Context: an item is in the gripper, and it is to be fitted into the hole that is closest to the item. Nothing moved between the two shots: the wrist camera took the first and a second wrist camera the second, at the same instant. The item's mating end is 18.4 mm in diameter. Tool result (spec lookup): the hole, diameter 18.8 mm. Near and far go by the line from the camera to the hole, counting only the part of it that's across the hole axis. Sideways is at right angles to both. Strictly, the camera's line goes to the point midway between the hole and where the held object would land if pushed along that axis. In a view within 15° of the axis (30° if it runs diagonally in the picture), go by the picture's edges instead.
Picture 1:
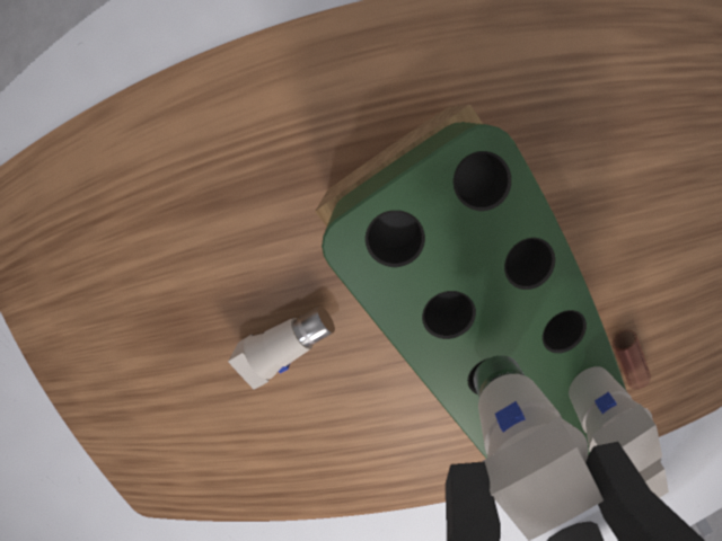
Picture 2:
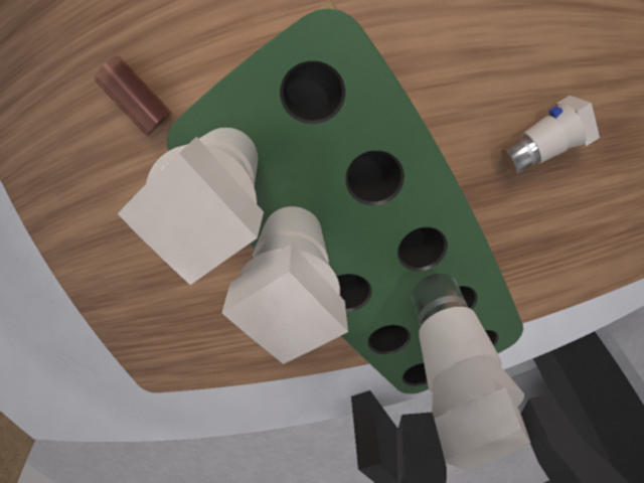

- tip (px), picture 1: (496, 375)
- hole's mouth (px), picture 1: (491, 377)
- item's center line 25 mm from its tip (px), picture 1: (513, 412)
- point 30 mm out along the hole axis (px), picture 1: (510, 425)
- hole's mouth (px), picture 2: (422, 249)
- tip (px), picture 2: (433, 289)
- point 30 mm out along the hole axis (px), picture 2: (445, 299)
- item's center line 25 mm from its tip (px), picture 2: (453, 342)
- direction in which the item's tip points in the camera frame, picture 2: [-0.07, -0.63, 0.78]
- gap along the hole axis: 12.7 mm
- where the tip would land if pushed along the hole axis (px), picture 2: (425, 270)
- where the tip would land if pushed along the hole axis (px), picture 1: (489, 357)

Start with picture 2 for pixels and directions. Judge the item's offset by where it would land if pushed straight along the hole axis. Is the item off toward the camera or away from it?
away

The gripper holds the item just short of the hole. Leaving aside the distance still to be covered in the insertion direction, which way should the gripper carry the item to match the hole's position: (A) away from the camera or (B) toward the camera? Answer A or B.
B

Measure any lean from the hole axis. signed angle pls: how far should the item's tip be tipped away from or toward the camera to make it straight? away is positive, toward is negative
+8°

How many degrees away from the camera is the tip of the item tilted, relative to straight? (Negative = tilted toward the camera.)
-8°
